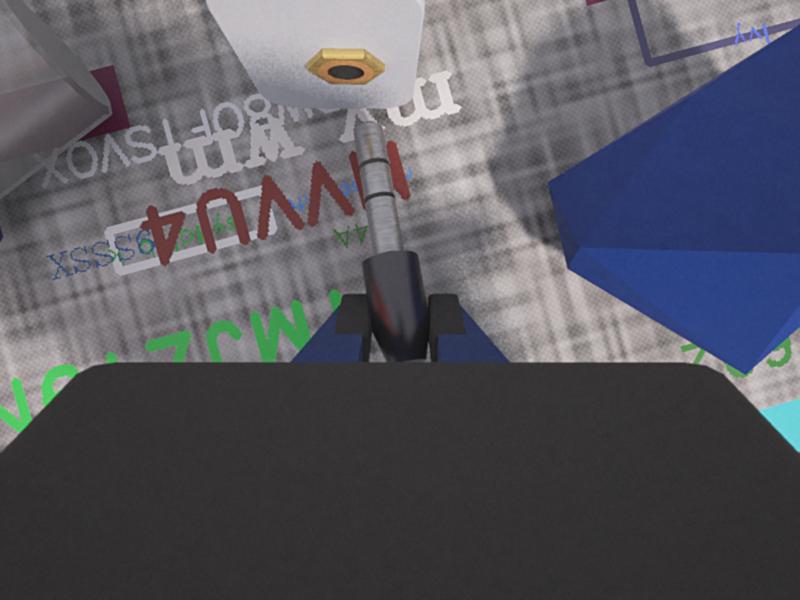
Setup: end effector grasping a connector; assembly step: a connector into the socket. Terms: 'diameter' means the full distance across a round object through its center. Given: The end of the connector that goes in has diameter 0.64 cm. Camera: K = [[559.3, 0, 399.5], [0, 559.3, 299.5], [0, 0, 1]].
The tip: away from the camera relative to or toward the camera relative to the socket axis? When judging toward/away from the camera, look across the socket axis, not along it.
away

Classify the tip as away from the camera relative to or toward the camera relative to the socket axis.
away

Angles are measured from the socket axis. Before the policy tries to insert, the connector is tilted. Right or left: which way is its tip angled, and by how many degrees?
Left, 9 degrees

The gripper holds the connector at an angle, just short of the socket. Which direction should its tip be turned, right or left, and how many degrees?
Right, 9 degrees

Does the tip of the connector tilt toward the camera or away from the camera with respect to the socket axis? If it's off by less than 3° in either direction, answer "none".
away

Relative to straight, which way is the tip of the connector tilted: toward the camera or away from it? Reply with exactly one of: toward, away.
away

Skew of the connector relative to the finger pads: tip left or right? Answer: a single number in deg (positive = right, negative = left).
-9

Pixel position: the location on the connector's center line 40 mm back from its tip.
(398, 308)

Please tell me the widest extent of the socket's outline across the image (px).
37 px

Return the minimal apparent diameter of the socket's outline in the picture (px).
15 px

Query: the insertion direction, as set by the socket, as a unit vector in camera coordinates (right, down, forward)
[0.00, -1.00, 0.00]

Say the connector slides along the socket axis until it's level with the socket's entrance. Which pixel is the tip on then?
(367, 107)

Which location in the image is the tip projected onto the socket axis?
(345, 94)
